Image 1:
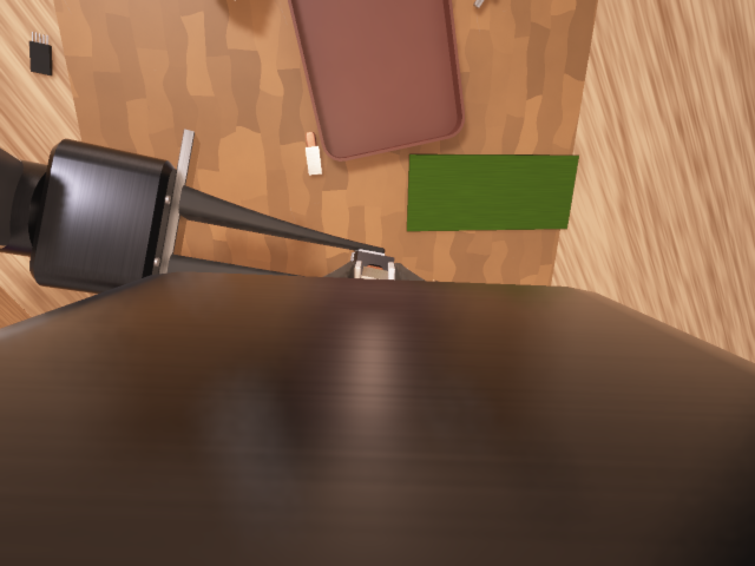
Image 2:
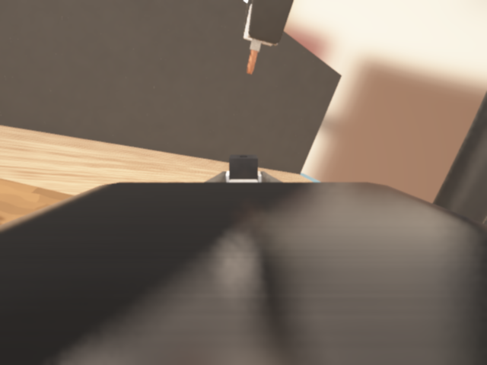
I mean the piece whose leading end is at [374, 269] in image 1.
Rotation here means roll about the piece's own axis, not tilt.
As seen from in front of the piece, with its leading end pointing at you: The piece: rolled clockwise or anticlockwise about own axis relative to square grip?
Anticlockwise
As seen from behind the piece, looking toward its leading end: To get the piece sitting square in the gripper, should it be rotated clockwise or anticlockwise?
Anticlockwise
